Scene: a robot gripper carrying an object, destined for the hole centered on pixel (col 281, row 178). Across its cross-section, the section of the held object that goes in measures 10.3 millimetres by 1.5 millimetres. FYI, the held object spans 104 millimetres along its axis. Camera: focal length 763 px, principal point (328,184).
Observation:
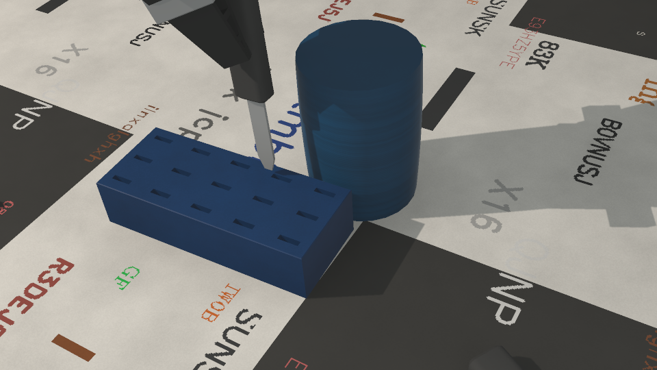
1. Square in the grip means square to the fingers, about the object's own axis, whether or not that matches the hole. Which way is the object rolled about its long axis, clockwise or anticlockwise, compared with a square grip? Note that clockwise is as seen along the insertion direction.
clockwise
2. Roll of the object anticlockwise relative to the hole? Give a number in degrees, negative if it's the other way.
-3
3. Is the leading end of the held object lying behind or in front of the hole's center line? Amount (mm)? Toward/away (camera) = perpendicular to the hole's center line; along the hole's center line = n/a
5 mm behind
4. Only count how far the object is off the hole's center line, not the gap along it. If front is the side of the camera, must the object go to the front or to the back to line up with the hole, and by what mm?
To the front, 5 mm.
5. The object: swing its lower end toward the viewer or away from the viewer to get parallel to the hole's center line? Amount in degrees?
5 deg away
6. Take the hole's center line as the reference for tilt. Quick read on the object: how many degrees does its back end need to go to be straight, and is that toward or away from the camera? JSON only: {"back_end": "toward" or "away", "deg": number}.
{"back_end": "toward", "deg": 5}
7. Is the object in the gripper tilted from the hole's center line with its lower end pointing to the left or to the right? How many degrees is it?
2 deg right
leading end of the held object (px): (268,169)
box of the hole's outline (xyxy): [270, 173, 292, 183]
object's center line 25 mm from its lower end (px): (261,130)
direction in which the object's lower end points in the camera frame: [0.10, 0.78, 0.62]
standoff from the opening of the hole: 4 mm
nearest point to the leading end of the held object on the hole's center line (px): (280,172)
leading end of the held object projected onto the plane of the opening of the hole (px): (269,174)
